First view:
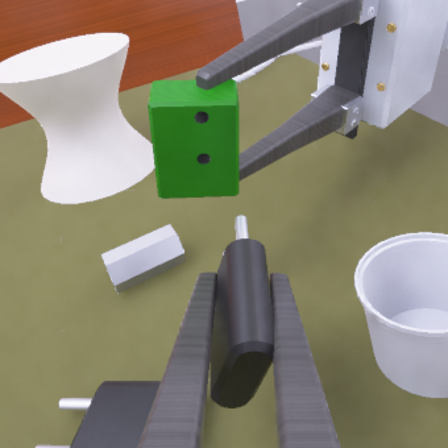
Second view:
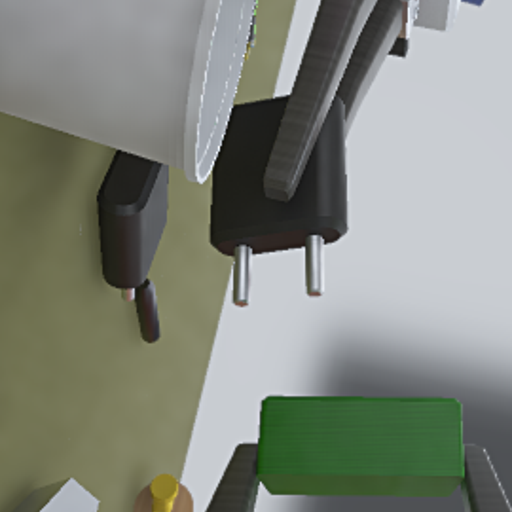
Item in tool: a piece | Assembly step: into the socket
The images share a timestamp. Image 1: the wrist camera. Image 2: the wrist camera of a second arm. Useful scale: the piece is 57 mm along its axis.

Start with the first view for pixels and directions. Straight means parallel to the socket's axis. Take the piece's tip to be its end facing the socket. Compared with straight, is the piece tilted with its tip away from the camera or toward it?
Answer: It's tilted with its tip toward the camera.

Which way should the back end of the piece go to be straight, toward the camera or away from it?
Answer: Toward the camera, by 3°.

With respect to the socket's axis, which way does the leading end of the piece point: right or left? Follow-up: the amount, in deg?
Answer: 0°

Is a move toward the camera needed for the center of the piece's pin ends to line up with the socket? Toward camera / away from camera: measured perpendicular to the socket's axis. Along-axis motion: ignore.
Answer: Yes

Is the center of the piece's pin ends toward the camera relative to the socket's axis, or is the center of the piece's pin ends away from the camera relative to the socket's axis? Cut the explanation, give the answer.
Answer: Away

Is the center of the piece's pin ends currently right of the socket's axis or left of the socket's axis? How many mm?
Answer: 11 mm right

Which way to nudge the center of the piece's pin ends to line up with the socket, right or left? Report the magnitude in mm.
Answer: 11 mm left

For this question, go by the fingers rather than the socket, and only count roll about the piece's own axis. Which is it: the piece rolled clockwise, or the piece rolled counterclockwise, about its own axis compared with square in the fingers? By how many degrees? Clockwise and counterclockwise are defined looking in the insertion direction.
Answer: 14° clockwise

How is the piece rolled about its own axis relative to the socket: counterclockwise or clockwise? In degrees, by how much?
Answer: 14° clockwise

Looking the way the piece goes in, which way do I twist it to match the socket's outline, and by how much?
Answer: Counterclockwise, 14°
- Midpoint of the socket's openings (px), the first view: [202, 138]
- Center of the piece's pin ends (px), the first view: [234, 236]
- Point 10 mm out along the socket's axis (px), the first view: [202, 154]
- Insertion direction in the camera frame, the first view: [-0.08, -0.58, 0.81]
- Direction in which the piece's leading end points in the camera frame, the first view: [-0.08, -0.62, 0.78]
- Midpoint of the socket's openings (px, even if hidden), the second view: [390, 410]
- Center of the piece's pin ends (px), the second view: [277, 299]
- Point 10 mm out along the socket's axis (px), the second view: [390, 370]
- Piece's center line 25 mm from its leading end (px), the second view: [278, 209]
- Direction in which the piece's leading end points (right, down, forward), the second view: [0.04, 0.91, -0.42]
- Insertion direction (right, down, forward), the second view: [-0.01, 0.91, -0.42]
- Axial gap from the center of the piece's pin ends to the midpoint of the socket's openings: 24 mm
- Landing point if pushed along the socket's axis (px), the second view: [271, 397]
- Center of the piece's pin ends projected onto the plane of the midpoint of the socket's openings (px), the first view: [231, 194]

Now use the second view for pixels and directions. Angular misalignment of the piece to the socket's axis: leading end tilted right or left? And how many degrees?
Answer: 3° right

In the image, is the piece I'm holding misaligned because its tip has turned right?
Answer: Yes

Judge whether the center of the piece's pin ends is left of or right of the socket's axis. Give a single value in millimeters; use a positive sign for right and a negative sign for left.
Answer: -28
